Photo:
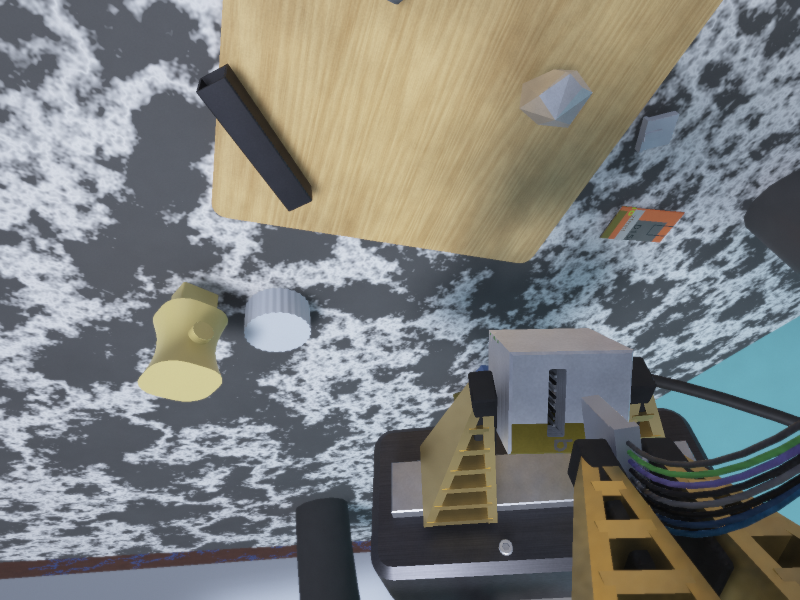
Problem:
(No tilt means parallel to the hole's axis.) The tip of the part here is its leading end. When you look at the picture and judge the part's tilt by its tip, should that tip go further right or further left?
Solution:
The tip should go further left.
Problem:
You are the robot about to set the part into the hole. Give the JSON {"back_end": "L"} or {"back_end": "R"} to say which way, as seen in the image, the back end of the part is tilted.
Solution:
{"back_end": "L"}
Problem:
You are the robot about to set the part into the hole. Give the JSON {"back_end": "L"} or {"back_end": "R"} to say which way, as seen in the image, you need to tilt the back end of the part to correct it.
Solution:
{"back_end": "R"}
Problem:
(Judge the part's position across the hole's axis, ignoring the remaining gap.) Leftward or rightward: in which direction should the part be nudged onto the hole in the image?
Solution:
Leftward
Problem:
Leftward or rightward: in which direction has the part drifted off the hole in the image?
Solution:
Rightward
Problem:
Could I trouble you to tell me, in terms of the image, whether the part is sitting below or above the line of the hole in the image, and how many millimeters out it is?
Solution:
Below, 2.8 mm
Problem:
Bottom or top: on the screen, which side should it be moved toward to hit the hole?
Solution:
top
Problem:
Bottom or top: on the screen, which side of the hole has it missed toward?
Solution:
bottom
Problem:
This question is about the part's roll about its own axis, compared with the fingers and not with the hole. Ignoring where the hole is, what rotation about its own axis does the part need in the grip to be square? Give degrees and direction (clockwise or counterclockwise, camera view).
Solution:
9.2° clockwise
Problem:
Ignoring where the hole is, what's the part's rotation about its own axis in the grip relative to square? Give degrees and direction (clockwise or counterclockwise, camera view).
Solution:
9.2° counterclockwise
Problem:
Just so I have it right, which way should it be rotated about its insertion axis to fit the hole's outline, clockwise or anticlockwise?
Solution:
Clockwise
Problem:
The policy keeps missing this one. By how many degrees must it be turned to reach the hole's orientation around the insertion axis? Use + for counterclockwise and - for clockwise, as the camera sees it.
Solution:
-9.2°
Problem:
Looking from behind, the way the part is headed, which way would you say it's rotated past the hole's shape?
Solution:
Counterclockwise.
